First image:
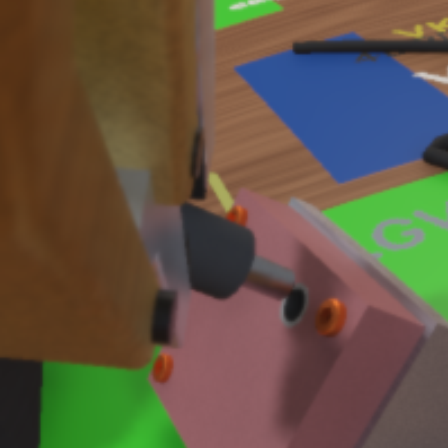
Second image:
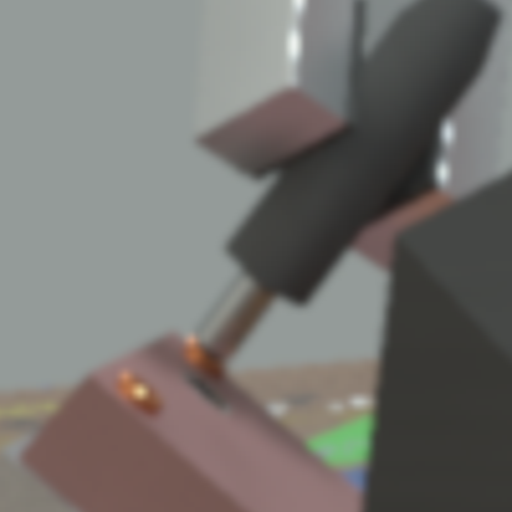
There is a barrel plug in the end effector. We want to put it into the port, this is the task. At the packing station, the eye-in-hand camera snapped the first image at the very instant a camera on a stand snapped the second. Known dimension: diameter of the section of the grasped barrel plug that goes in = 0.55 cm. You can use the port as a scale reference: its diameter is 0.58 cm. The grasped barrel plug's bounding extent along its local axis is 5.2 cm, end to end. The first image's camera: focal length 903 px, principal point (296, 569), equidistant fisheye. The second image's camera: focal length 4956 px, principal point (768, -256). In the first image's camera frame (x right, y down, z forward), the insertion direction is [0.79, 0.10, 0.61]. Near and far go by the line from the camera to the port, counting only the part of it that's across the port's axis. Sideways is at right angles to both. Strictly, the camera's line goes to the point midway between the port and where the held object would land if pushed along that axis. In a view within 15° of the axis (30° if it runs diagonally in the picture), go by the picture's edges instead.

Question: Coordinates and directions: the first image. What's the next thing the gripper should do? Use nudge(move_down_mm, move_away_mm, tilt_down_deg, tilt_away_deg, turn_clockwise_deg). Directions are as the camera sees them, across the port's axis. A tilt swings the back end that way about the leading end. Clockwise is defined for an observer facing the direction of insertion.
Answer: nudge(2.5, 1.9, 3, 0, 0)
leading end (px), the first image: (287, 286)
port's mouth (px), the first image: (294, 305)
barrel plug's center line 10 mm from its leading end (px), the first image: (237, 265)
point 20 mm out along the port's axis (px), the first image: (190, 271)
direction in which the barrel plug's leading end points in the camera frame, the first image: [0.77, 0.15, 0.62]
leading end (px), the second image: (208, 351)
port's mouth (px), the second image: (205, 392)
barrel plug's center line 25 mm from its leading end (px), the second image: (337, 180)
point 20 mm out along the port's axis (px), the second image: (316, 261)
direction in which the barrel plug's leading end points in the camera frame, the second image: [-0.60, 0.80, 0.03]
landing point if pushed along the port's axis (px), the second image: (188, 375)
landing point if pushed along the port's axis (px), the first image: (305, 292)
